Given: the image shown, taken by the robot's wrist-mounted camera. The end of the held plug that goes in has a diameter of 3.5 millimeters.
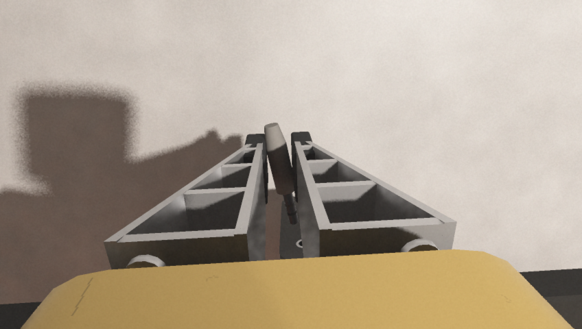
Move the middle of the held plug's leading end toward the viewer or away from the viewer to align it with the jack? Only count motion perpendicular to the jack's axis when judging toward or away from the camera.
away
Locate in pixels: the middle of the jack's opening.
(303, 243)
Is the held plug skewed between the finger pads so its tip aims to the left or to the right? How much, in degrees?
10° right
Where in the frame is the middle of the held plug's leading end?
(294, 222)
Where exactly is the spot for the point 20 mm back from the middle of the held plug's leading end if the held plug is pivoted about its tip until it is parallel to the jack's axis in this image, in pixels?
(288, 173)
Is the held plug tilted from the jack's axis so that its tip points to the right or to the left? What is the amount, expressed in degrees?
6° right
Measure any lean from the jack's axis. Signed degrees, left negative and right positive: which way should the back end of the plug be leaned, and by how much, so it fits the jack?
+6°
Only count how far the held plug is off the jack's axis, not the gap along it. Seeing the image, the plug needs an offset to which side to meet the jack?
The right
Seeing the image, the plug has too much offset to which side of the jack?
The left
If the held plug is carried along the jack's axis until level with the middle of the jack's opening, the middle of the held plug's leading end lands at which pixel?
(296, 247)
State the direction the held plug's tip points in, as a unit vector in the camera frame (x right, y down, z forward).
[0.20, 0.90, 0.39]
